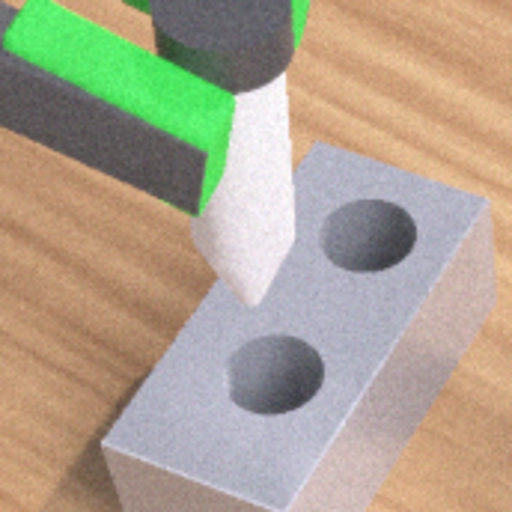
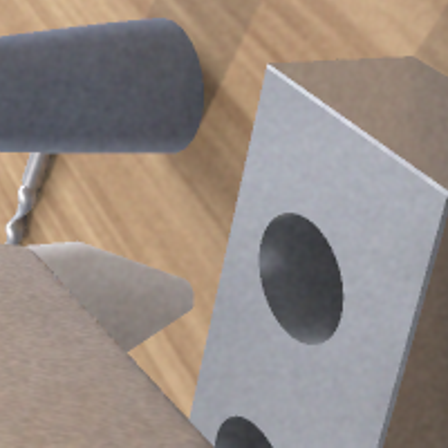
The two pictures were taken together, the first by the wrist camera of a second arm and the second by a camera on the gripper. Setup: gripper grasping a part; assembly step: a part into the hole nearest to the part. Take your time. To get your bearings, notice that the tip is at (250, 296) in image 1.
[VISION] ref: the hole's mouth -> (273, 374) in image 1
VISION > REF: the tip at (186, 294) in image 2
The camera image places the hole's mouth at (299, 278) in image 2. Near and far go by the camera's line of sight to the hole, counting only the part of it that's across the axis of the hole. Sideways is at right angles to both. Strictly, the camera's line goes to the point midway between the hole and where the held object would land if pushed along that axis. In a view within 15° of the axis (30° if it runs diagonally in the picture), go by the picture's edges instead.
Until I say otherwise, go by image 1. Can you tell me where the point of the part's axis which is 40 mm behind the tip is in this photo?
(226, 62)
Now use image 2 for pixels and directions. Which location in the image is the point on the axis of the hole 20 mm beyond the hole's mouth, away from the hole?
(153, 295)
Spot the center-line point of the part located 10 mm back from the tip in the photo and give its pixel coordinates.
(105, 303)
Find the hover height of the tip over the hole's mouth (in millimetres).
16.2 mm
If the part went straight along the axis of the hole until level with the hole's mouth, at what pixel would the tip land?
(304, 280)
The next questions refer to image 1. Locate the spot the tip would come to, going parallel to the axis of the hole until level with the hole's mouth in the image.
(267, 373)
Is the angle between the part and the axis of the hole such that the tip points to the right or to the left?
left
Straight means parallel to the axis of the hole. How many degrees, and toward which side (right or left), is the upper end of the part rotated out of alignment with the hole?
5° to the right
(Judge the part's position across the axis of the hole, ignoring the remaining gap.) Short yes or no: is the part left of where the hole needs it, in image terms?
Yes
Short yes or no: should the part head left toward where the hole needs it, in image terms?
No
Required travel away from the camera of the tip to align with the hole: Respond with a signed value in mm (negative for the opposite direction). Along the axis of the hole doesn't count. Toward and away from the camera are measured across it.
-0.4
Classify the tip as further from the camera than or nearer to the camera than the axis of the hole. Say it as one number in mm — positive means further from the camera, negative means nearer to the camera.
0.4
